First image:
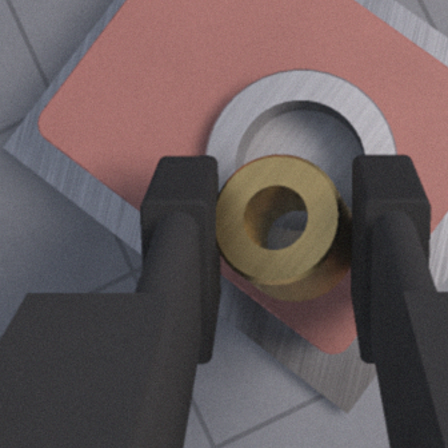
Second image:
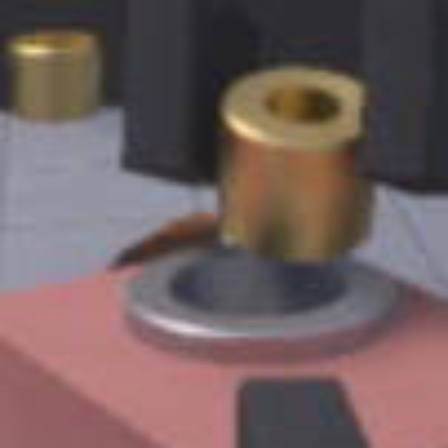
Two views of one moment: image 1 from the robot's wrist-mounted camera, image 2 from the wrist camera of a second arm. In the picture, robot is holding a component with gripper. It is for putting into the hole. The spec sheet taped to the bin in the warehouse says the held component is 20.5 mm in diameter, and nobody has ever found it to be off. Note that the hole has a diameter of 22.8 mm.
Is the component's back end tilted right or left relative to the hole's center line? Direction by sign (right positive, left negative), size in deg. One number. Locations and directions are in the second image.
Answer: 4

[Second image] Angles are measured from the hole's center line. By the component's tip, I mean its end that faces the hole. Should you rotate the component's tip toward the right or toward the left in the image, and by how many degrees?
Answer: Toward the right, 4°
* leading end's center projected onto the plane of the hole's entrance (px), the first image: (298, 240)

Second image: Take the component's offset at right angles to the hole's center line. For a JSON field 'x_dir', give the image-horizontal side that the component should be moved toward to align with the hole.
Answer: left

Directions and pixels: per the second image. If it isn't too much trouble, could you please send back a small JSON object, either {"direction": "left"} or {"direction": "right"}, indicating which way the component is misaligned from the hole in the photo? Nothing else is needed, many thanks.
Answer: {"direction": "right"}
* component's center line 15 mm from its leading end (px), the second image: (302, 117)
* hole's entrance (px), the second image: (258, 285)
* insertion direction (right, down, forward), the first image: [0.07, 0.10, 0.99]
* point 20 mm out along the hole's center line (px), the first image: (293, 155)

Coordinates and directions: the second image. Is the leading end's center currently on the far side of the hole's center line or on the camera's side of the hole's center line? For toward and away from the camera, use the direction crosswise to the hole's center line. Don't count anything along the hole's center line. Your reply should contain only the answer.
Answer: far side

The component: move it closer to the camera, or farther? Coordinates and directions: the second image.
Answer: Closer
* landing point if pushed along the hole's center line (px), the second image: (294, 253)
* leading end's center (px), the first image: (296, 240)

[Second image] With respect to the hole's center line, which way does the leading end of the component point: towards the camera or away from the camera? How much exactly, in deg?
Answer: away, 14°
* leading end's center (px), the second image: (294, 218)
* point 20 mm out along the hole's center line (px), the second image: (257, 129)
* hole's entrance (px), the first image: (300, 165)

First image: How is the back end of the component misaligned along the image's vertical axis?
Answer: Tilted up

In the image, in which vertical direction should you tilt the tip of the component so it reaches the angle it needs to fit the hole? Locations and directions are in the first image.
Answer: Up
